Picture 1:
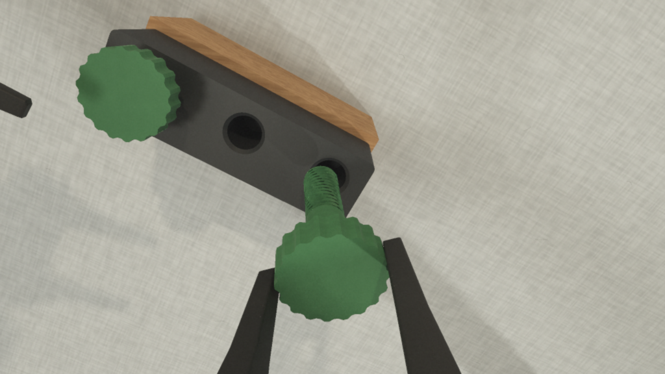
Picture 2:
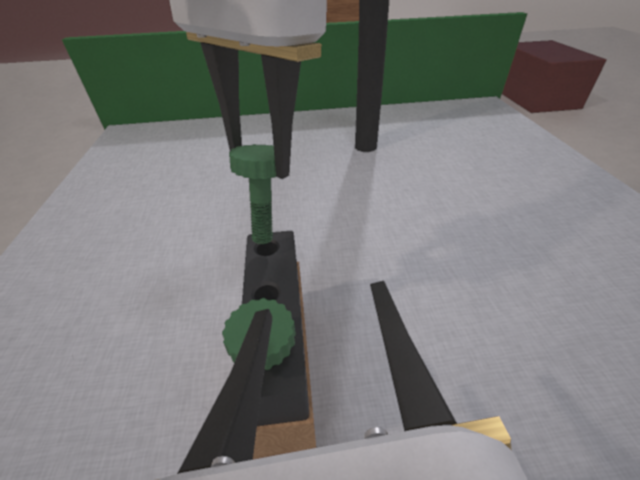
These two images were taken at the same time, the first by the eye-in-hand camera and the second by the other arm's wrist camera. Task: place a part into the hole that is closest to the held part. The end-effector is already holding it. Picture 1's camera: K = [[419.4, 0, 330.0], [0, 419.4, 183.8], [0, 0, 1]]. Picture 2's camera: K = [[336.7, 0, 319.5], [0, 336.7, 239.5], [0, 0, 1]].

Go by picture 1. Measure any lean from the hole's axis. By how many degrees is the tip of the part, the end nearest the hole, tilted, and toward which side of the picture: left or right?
7° to the left
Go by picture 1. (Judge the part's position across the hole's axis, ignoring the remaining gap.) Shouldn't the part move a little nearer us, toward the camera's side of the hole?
No
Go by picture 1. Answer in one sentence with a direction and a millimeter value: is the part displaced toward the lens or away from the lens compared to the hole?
It is displaced 3.1 mm toward the lens.
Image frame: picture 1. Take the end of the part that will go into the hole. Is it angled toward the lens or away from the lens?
Toward the lens
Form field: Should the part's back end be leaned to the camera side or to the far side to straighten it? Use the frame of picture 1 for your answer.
The back end should be leaned 9° to the camera side.
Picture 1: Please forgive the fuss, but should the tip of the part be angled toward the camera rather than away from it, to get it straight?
No
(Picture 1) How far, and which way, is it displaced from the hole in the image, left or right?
3.9 mm left
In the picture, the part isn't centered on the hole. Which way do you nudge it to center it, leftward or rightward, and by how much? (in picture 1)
Rightward, 3.9 mm
